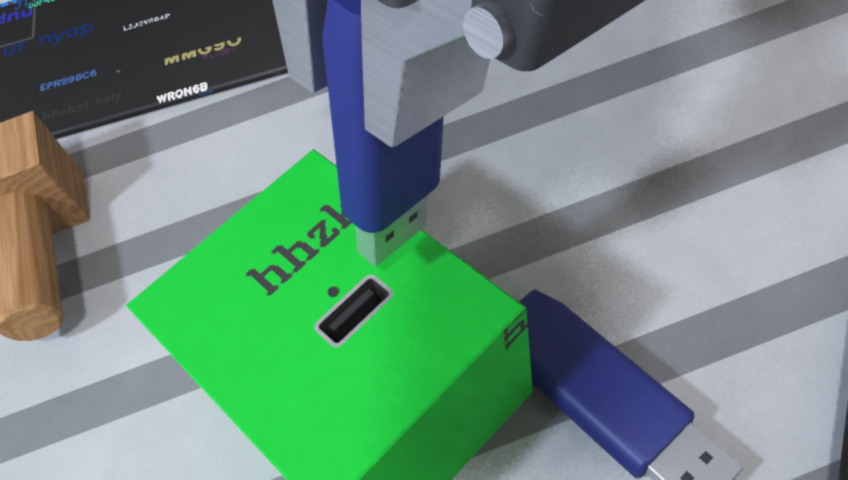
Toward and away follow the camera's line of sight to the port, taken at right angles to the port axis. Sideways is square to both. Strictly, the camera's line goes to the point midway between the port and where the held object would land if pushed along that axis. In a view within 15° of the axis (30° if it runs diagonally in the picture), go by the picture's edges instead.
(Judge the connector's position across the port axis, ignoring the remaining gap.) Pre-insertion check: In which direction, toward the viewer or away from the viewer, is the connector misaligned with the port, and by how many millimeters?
Away from the viewer, 5.2 mm
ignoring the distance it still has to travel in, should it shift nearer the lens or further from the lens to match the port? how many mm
nearer the lens, 5.2 mm
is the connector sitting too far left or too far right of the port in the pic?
too far right
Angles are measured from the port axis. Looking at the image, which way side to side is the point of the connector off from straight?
Left
